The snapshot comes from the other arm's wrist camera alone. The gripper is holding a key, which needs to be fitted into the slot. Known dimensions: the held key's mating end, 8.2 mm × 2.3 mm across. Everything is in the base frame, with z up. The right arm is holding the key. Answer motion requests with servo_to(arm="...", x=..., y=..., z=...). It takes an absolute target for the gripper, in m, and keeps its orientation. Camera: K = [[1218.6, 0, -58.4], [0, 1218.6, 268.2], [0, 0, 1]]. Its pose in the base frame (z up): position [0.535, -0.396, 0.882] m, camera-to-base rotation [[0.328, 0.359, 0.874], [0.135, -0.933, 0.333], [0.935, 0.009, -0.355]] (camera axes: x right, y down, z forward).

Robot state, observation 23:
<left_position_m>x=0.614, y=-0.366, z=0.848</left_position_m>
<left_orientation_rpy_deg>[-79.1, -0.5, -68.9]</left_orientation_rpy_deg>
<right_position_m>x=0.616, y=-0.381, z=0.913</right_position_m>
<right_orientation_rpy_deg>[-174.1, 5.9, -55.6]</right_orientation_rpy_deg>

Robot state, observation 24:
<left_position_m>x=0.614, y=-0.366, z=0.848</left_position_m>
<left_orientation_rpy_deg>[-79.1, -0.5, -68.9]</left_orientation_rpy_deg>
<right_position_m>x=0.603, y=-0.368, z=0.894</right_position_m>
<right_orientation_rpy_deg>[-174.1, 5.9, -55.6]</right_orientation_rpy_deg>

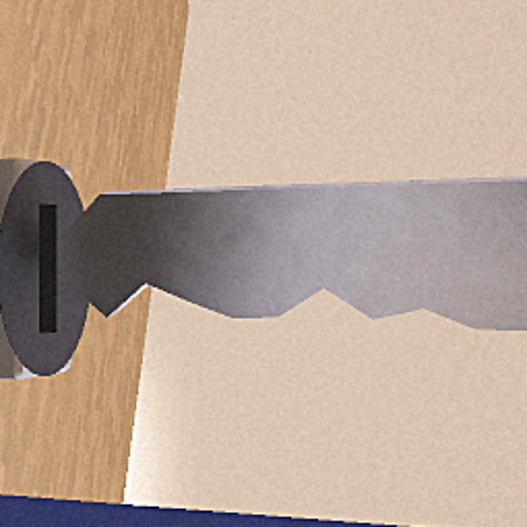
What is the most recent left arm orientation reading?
[-79.1, -0.5, -68.9]
